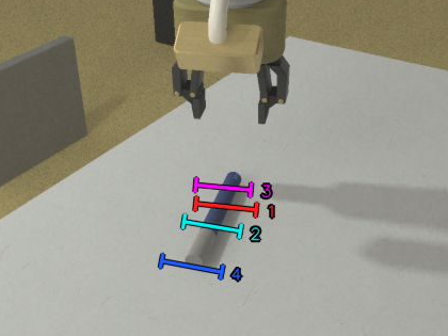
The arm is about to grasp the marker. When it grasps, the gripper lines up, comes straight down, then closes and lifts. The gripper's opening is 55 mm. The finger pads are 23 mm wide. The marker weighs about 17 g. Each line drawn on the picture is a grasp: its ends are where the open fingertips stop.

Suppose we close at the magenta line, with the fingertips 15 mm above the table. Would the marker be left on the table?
Yes.
